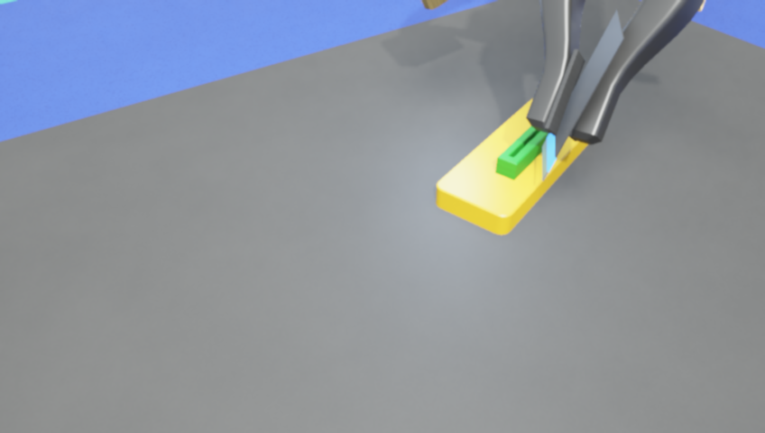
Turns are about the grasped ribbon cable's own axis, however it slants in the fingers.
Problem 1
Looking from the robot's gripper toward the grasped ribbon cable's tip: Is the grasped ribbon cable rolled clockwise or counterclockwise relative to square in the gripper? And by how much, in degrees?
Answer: 28° counterclockwise
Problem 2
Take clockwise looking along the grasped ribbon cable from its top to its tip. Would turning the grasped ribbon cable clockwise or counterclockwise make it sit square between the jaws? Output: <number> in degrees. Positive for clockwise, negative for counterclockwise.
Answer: 28
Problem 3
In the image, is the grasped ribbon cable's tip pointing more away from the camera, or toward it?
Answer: Away
